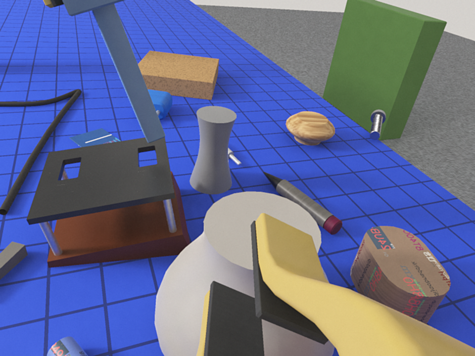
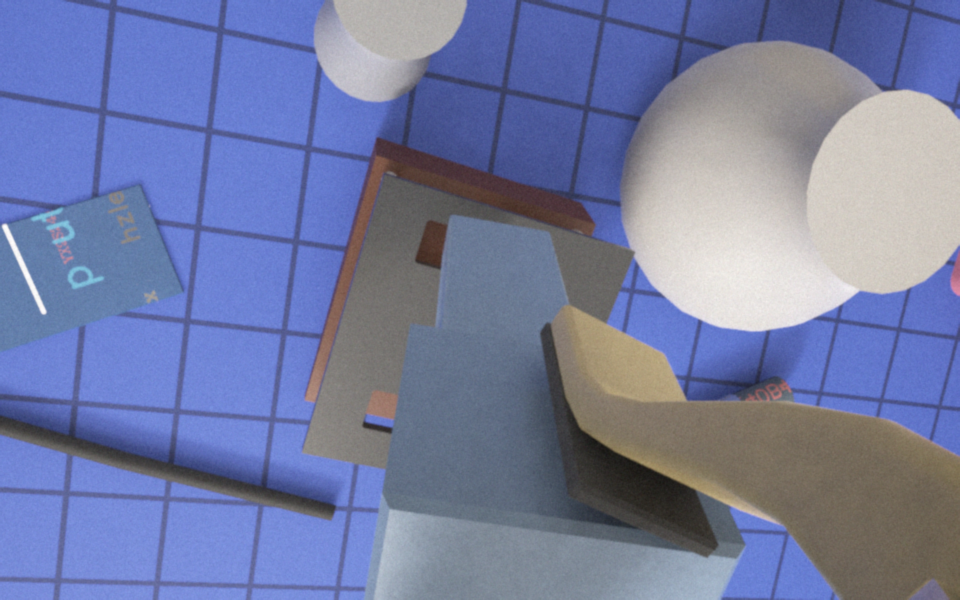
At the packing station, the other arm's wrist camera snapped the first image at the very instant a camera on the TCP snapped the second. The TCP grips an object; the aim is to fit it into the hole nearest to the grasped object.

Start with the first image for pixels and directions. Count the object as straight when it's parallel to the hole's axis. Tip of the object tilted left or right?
Right
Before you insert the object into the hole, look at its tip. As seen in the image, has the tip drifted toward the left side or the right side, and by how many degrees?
The right side, 10 degrees
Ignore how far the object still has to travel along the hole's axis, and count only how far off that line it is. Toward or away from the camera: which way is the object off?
Toward the camera
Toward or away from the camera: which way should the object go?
Away from the camera
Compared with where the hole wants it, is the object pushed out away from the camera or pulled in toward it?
Pulled in
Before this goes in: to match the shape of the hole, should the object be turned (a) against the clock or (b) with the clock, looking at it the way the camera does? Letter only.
b
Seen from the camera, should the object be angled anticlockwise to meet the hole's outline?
No
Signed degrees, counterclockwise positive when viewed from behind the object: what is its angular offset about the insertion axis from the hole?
+9
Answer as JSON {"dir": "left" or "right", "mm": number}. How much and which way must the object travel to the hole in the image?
{"dir": "left", "mm": 8}
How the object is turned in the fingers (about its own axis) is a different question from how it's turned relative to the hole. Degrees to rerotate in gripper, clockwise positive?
+18°
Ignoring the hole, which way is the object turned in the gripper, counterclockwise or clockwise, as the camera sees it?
It's turned counterclockwise in the gripper.
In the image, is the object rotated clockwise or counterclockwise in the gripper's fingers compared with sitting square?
counterclockwise
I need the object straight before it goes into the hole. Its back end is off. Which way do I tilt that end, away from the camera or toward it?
Toward the camera.
